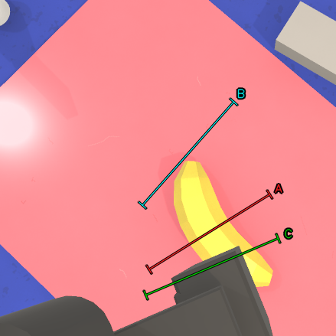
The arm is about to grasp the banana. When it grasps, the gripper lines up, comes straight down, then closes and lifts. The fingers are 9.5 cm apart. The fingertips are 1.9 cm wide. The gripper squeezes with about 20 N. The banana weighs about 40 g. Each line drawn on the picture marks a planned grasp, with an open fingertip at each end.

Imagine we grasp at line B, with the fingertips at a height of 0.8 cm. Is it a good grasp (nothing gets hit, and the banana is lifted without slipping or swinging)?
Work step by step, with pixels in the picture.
Open fingertips: [142, 205] and [233, 101]
Way in: clear.
The fingers overlap it by 1.1 cm from their tips.
They only catch its edge, so the first finger pushes it aside.
Answer: No.
